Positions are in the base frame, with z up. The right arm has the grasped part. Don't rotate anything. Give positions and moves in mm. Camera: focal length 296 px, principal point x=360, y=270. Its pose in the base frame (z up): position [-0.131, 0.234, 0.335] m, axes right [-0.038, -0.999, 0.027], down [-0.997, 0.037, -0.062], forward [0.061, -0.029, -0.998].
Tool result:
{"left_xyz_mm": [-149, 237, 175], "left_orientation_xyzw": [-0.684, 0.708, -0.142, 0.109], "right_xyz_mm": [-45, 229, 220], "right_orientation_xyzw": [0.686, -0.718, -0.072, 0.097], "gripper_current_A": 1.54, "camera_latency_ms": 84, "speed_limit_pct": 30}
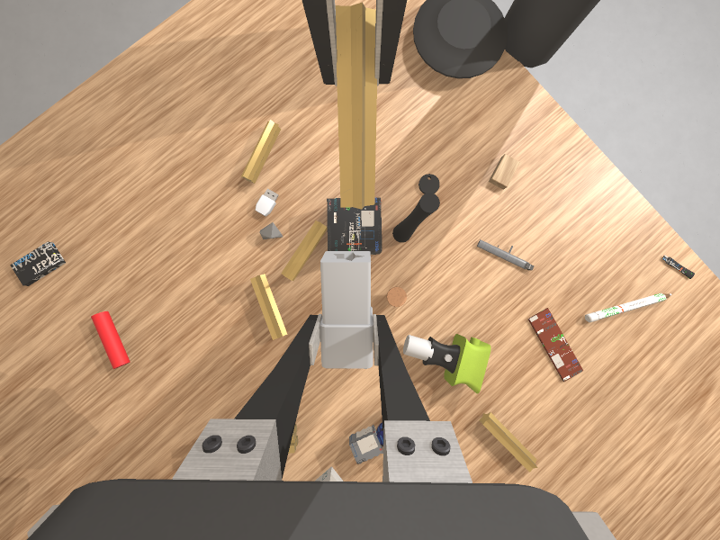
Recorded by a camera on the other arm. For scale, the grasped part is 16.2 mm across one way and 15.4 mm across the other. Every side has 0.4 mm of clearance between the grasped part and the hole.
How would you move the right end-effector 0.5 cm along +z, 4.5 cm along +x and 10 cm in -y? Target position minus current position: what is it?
[45, -100, 5]
